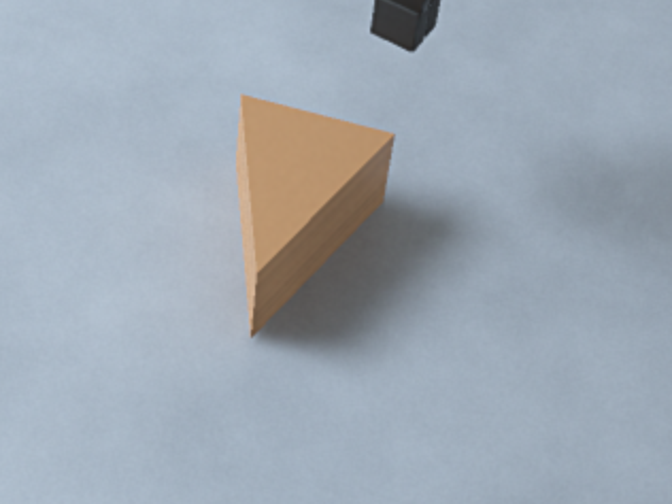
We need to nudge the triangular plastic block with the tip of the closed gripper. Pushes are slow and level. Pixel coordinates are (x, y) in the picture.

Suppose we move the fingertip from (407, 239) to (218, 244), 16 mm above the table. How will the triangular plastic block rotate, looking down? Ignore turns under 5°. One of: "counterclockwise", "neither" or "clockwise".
clockwise
